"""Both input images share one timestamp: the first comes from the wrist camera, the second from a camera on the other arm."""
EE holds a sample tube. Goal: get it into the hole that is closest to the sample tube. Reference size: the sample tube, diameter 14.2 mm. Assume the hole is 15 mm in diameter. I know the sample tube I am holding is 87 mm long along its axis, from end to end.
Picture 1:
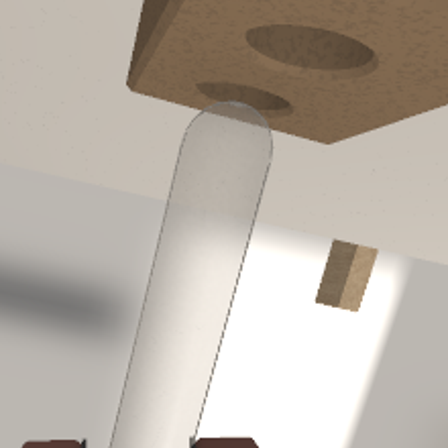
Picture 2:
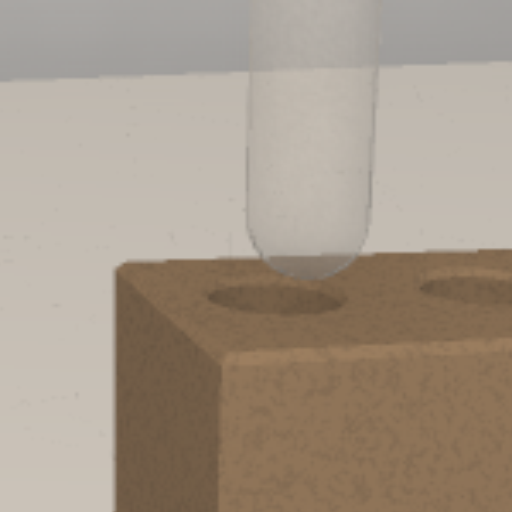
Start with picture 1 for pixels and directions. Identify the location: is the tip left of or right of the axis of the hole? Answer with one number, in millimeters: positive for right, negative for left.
-0.3

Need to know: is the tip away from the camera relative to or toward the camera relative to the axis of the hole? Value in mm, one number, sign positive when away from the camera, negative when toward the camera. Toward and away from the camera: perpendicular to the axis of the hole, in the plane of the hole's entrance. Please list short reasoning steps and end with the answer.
Picture 1: tip at [238, 104], hole at [241, 100]
Picture 2: tip at [305, 276], hole at [274, 294]
Let g be the gap along the axis, d the offset away from picture 1's camera, and s the offset to the right in picture 1
s ≈ -0.3 mm
In picture 1 it looks 0.5 mm out along the axis: 0.97 g + 0.24 d = 0.5
In picture 2 it looks 3.5 mm across the axis (right is positive): -0.83 d + 0.55 s = 3.5
Solving: g = 1.6 mm, d = -4.4 mm
=> -4.4
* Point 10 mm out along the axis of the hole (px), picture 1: [224, 167]
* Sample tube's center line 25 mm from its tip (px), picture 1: [195, 270]
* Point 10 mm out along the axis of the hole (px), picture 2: [277, 205]
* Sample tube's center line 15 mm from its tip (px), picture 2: [310, 142]
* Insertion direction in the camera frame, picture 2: [-0.08, 0.89, 0.46]
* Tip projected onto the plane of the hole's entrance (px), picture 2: [304, 290]
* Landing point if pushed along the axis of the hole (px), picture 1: [241, 92]

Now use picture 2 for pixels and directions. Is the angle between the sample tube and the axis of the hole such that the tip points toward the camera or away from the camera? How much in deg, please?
0 degrees

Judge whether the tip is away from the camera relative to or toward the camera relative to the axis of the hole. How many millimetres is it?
2.7 mm away
